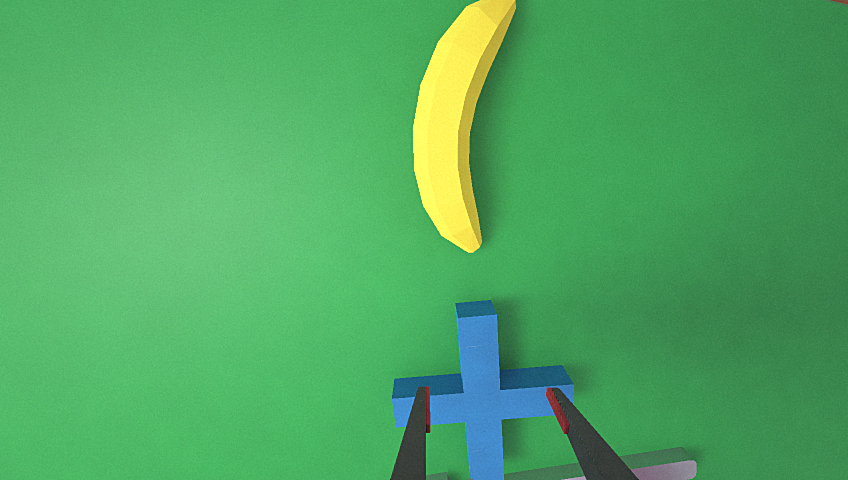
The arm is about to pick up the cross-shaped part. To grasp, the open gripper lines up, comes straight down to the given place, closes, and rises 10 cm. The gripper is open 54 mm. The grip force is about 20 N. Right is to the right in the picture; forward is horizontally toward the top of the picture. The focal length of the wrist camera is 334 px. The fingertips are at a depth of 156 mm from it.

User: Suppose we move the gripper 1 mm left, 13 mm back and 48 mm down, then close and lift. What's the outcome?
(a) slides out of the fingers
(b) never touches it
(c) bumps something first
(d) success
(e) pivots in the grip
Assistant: d
